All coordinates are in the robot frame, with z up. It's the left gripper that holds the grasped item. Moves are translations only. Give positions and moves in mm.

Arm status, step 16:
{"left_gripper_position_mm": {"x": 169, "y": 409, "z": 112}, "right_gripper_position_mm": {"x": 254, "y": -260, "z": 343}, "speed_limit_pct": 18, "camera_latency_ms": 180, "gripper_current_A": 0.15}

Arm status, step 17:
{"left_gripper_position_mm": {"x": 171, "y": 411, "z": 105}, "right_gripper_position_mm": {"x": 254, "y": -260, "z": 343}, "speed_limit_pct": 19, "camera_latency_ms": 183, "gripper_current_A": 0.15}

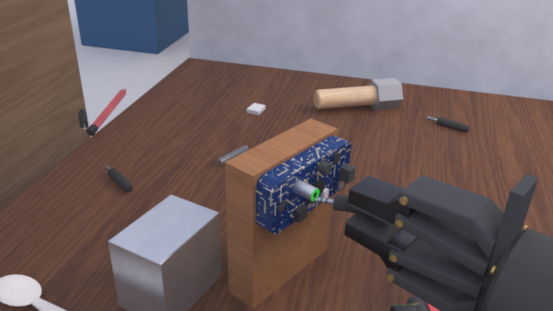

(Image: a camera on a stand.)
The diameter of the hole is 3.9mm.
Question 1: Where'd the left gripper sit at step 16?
{"x": 169, "y": 409, "z": 112}
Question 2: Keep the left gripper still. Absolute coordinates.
{"x": 171, "y": 411, "z": 105}
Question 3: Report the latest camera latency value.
183 ms
